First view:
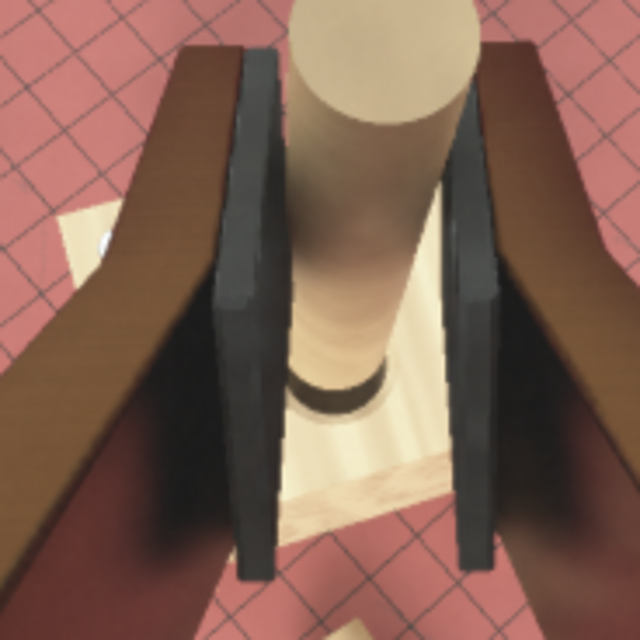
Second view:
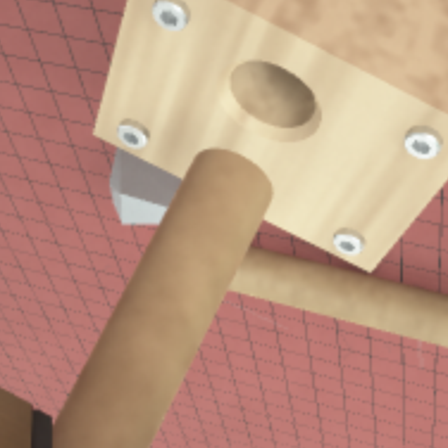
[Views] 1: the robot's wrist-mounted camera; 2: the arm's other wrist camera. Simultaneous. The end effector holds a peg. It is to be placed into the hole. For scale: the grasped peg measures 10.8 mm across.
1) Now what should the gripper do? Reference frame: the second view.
It's lined up and straight, so guide it straight in.
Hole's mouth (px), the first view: [334, 361]
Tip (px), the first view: [335, 337]
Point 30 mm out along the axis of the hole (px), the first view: [334, 297]
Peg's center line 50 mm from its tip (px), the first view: [358, 197]
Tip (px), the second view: [232, 180]
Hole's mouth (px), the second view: [268, 102]
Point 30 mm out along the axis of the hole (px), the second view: [178, 297]
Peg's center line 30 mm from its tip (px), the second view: [129, 381]
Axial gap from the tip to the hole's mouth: 12.4 mm
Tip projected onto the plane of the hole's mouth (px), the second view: [268, 102]
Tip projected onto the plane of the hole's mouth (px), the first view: [335, 361]

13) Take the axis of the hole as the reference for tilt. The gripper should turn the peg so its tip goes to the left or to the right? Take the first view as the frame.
So the tip goes to the right.
